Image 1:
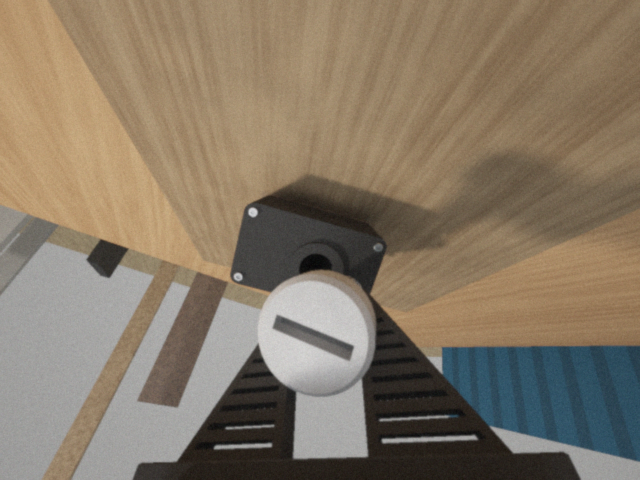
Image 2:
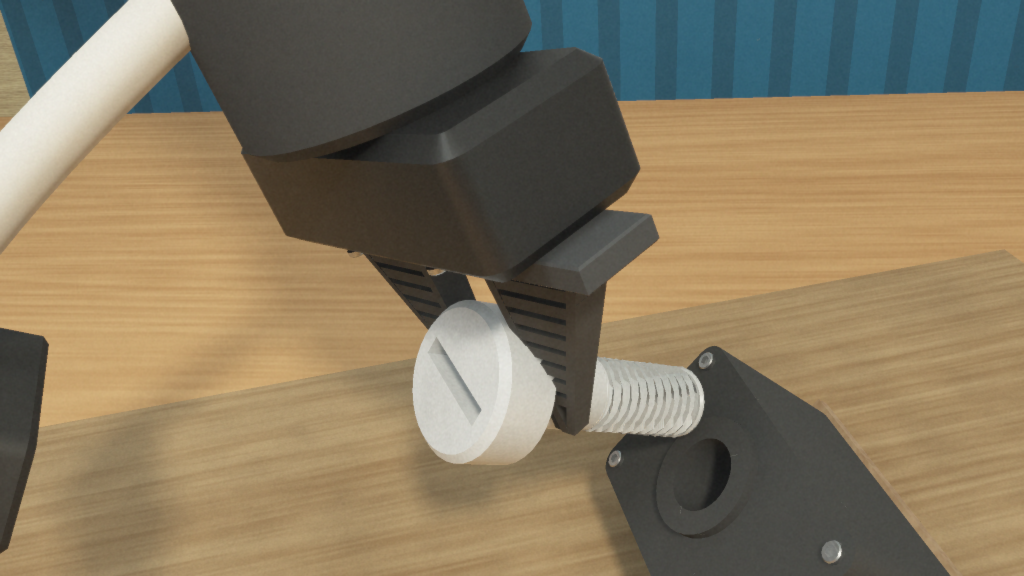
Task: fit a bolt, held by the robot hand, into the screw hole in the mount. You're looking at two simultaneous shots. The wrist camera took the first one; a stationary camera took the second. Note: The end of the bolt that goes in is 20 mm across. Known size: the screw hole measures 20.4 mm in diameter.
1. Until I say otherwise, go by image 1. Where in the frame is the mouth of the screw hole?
(315, 269)

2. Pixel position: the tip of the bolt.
(346, 292)

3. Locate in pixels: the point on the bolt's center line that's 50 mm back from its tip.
(329, 313)

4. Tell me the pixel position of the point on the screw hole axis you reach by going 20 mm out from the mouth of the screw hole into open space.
(315, 283)

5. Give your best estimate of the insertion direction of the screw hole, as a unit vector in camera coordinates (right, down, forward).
[-0.02, -0.24, 0.97]

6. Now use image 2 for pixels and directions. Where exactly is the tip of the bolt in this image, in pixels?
(678, 402)

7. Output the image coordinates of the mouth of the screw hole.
(701, 474)

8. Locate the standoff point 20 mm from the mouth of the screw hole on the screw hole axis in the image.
(648, 445)

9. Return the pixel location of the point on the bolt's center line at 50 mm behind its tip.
(543, 388)

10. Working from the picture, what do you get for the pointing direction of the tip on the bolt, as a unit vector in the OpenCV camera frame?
[0.77, 0.14, 0.62]

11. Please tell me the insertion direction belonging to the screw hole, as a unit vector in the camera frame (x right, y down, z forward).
[0.77, 0.45, 0.45]

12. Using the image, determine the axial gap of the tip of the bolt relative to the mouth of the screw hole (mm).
4.9 mm

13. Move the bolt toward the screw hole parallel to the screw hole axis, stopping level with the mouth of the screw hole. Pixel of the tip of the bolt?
(690, 409)

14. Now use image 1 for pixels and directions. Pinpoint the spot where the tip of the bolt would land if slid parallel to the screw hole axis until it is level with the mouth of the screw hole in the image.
(345, 288)

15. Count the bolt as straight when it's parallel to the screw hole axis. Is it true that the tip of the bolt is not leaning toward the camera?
Yes

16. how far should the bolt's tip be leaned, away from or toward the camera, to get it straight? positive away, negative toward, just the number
-17.0°

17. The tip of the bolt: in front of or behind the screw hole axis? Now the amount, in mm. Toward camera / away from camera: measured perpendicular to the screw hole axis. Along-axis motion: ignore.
Behind, 14.1 mm

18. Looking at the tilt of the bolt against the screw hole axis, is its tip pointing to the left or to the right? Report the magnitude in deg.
Right, 11.8 deg

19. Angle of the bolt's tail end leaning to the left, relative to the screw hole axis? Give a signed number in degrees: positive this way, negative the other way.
11.8

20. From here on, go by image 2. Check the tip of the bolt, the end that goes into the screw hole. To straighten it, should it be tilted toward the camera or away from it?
Toward the camera
